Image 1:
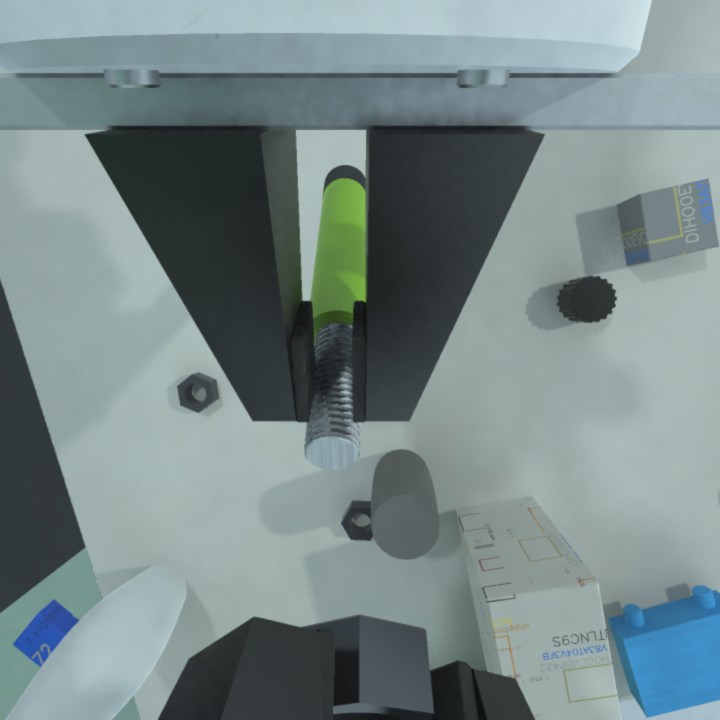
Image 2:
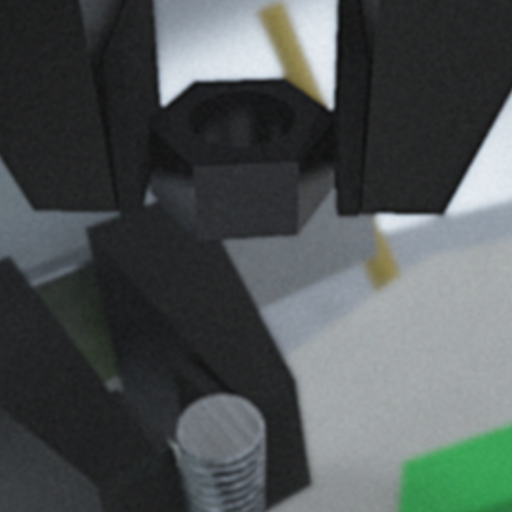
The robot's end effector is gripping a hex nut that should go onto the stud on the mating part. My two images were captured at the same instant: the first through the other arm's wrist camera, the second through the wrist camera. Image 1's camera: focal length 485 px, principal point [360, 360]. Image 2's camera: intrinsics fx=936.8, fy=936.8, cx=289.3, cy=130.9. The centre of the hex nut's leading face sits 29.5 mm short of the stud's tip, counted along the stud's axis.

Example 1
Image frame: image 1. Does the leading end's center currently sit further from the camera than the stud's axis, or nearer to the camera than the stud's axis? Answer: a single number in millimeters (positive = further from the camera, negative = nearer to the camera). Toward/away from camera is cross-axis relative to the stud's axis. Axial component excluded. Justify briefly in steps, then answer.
Image 1: leading end at [359, 640], stud at [332, 454]
Image 2: leading end at [244, 191], stud at [220, 426]
Let g be the gap along the axis, d the offset away from image 1's camera, and s the offset to the right in image 1
s ≈ 4.7 mm
In image 1 it looks 22.9 mm out along the axis: 0.81 g + 0.58 d - 0.02 s = 22.9
In image 2 it looks 22.1 mm out along the axis: 0.66 g - 0.67 d + 0.34 s = 22.1
Solving: g = 29.5 mm, d = -1.5 mm
=> -1.5
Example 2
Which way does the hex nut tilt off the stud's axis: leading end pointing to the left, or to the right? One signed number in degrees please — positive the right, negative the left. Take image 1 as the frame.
0
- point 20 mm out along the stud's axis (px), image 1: [326, 570]
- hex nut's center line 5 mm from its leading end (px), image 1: [359, 686]
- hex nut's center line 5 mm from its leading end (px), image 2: [243, 148]
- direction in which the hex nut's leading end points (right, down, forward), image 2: [-0.01, 0.85, 0.52]
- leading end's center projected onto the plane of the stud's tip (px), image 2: [248, 399]
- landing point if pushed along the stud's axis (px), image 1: [359, 449]
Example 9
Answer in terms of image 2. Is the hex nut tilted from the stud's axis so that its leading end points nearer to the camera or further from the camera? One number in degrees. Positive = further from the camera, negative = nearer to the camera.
0
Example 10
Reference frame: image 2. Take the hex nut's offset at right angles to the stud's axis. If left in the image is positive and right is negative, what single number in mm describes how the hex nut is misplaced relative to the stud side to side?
-3.4 mm
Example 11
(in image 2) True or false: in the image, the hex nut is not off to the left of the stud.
True
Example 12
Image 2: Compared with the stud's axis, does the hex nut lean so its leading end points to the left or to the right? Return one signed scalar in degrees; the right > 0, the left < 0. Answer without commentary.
0
